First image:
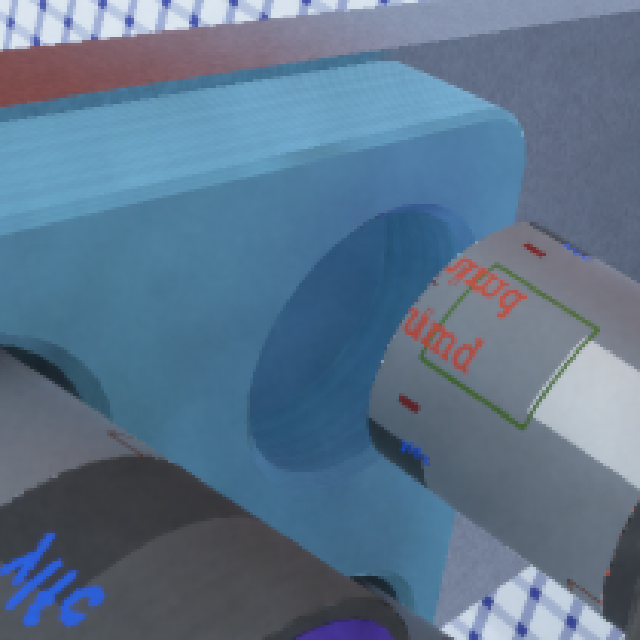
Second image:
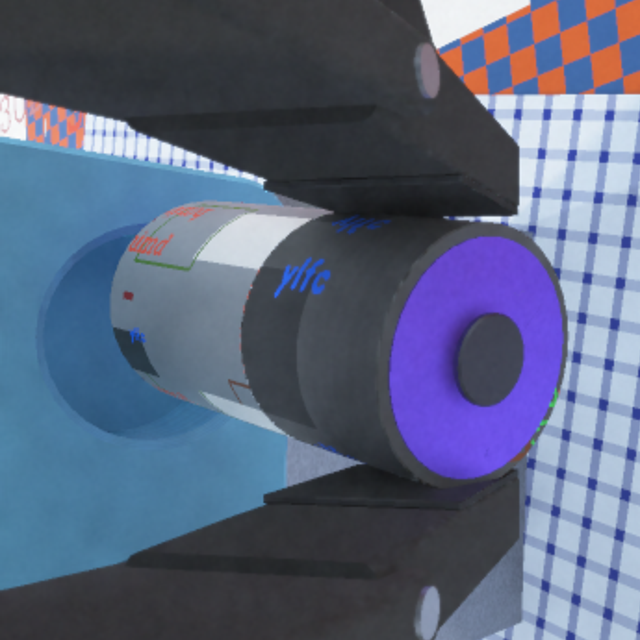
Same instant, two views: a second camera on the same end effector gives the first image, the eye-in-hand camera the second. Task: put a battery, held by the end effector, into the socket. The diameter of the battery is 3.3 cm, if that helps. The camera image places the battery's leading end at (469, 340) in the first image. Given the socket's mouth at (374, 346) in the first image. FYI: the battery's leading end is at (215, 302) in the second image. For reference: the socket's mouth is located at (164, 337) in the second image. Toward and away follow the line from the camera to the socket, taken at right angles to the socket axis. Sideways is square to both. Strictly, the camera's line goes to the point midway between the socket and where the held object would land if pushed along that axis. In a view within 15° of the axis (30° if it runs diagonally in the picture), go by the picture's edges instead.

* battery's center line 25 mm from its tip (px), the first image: (628, 446)
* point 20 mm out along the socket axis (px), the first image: (495, 414)
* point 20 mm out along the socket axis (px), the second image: (228, 341)
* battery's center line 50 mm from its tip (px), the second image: (424, 345)
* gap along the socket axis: 12.8 mm
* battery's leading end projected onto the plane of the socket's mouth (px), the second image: (175, 301)
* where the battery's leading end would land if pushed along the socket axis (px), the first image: (392, 299)
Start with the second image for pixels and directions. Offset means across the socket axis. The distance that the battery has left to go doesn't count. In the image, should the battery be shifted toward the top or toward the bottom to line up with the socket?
Toward the bottom
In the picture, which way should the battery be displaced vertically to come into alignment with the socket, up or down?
Down
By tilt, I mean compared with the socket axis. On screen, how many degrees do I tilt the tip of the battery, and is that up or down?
6°, down
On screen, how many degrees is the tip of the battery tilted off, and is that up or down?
6°, up
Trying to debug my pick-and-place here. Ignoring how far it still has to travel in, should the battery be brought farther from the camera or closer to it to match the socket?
Closer
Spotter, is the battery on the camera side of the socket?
No
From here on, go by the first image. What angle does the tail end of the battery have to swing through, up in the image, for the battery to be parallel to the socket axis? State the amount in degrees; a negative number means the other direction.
5
